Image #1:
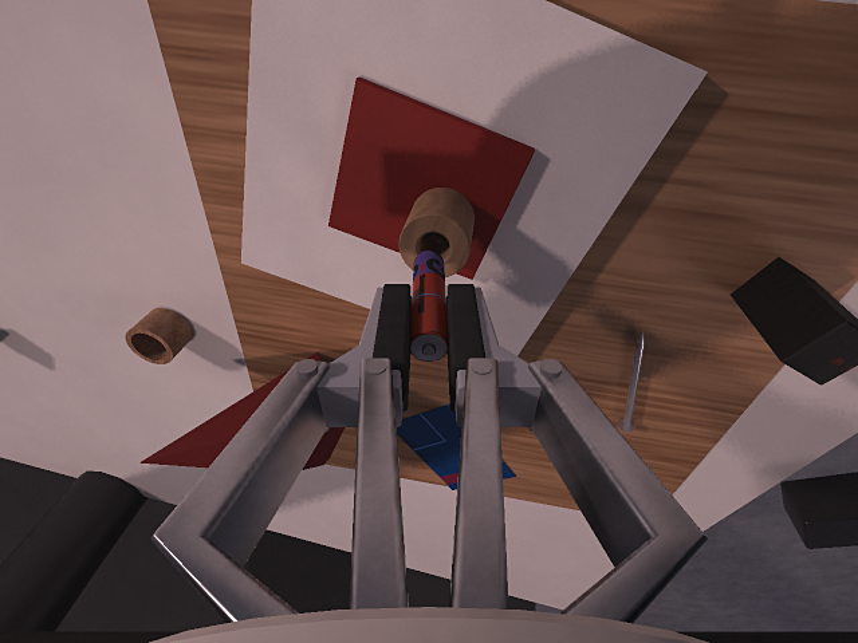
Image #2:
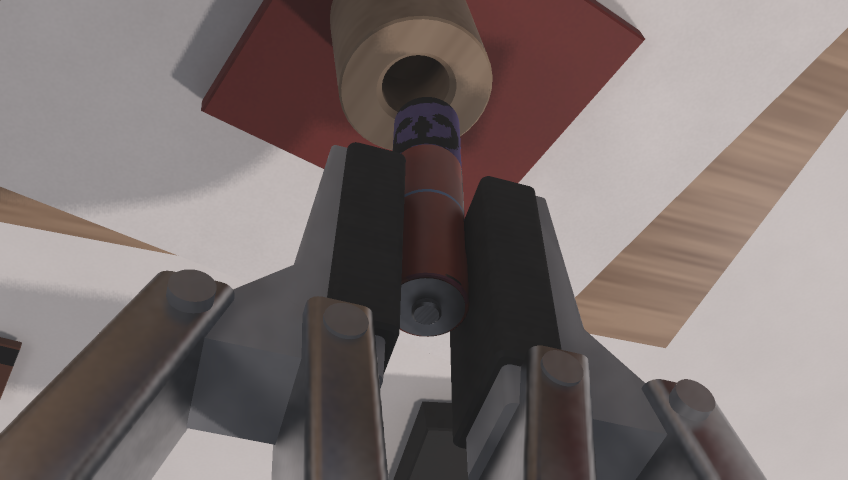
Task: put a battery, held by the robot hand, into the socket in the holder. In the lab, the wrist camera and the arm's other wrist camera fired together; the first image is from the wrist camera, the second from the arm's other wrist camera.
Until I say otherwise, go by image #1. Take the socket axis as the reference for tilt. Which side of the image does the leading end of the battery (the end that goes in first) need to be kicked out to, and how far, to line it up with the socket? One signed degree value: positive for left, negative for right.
-8°
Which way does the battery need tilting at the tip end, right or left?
Right
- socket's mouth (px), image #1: (433, 248)
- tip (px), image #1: (428, 263)
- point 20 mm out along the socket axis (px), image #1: (425, 276)
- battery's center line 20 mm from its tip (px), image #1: (428, 296)
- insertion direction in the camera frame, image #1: [0.15, -0.61, 0.78]
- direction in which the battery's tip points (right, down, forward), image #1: [0.00, -0.61, 0.79]
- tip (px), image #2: (426, 124)
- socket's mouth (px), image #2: (416, 89)
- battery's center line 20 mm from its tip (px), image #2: (426, 195)
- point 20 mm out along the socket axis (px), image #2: (433, 155)
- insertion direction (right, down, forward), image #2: [-0.14, -0.64, 0.75]
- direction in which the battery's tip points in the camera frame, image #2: [0.00, -0.61, 0.79]
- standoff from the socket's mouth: 11.2 mm
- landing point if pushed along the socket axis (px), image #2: (417, 89)
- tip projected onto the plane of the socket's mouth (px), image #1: (433, 248)
